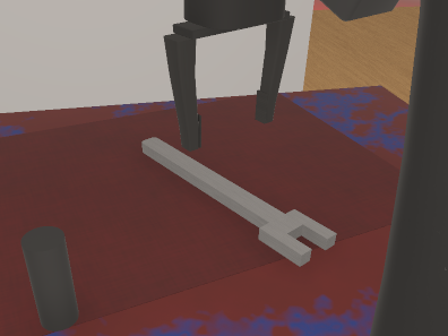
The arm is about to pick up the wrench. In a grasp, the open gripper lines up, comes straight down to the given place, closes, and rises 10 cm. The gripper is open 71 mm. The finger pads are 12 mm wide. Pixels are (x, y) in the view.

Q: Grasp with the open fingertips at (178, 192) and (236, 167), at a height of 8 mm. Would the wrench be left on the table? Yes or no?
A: No
